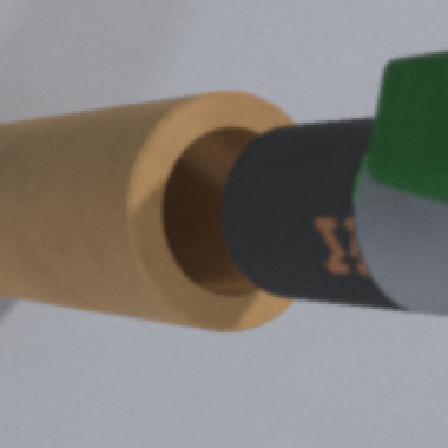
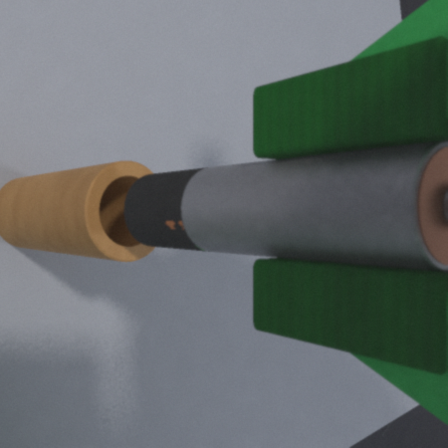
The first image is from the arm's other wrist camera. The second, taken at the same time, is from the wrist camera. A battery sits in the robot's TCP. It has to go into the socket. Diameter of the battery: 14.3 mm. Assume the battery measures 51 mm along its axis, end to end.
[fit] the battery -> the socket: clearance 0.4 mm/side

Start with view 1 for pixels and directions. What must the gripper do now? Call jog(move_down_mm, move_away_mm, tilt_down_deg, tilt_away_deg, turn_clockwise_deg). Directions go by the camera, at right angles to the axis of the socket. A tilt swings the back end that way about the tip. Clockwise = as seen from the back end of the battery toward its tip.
jog(0.0, -0.1, 0, 0, 0)
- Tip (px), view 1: [290, 211]
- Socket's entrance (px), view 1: [234, 211]
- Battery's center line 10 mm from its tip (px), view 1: [375, 212]
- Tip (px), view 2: [152, 210]
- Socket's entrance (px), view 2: [129, 211]
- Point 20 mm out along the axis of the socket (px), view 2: [198, 210]
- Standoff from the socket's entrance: 7.7 mm
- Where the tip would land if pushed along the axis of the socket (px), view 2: [128, 210]
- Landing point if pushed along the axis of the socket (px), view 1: [235, 211]
